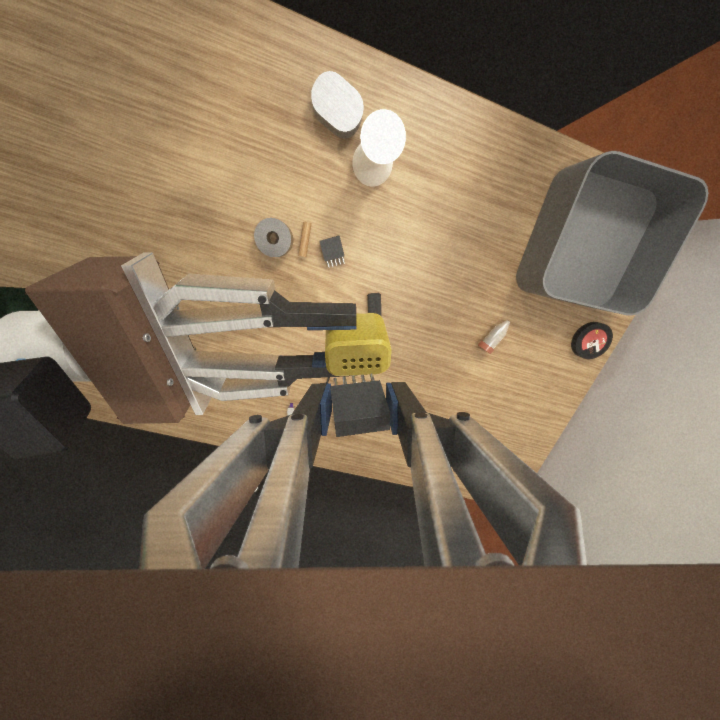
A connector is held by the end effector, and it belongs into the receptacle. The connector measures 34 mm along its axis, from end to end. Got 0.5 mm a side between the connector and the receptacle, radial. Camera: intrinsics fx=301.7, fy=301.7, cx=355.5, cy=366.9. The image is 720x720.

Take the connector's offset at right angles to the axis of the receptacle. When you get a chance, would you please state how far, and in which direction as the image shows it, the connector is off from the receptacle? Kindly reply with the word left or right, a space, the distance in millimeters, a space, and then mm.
left 5.6 mm

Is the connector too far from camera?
No

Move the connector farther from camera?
Yes

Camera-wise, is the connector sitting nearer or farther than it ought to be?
nearer

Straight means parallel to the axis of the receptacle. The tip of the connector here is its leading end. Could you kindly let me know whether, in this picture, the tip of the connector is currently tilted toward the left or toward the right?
The tip is tilted toward the left.
